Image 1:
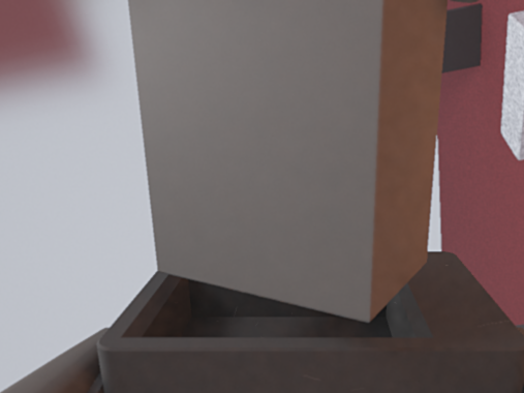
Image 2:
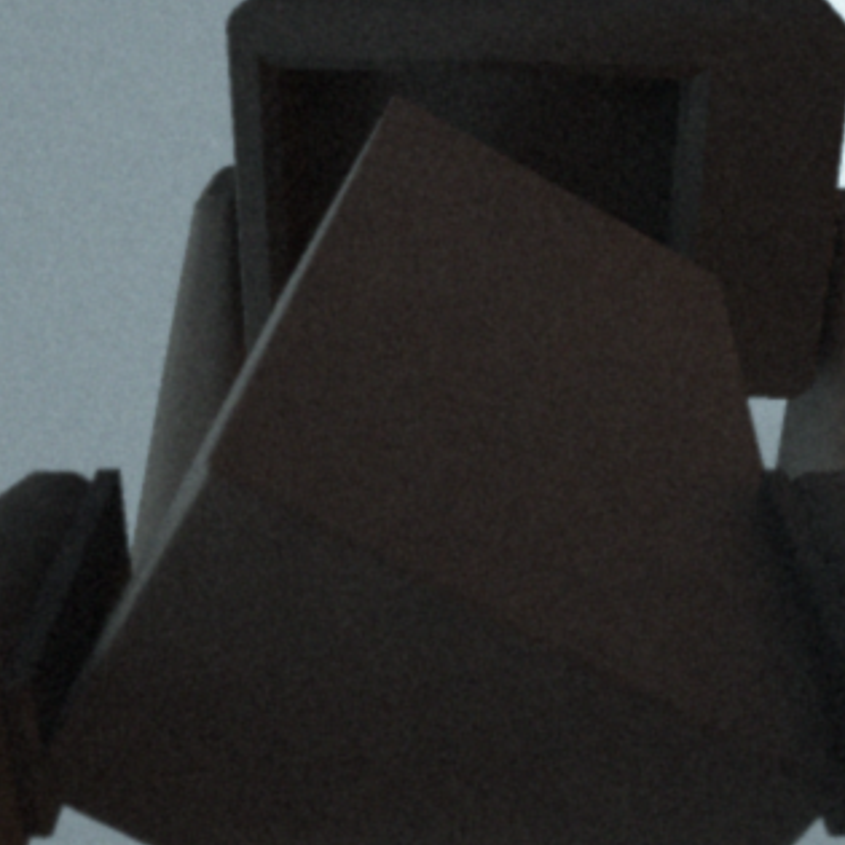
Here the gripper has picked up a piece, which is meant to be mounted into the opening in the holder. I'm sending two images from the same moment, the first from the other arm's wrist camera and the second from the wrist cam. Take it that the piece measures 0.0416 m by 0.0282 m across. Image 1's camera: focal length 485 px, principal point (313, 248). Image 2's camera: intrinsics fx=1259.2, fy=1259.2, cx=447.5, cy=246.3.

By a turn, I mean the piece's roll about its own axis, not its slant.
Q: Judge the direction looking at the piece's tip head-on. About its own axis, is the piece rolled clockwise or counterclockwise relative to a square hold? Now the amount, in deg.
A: Counterclockwise, 28.9°
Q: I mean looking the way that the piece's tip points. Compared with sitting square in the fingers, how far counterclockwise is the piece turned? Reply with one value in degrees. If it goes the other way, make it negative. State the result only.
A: -28.9
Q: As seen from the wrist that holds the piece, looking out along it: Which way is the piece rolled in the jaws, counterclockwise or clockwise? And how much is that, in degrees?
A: Clockwise, 28.9°
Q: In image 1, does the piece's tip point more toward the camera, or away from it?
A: Away
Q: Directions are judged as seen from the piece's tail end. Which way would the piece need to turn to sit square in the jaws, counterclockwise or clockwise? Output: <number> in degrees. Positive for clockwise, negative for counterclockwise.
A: -28.9
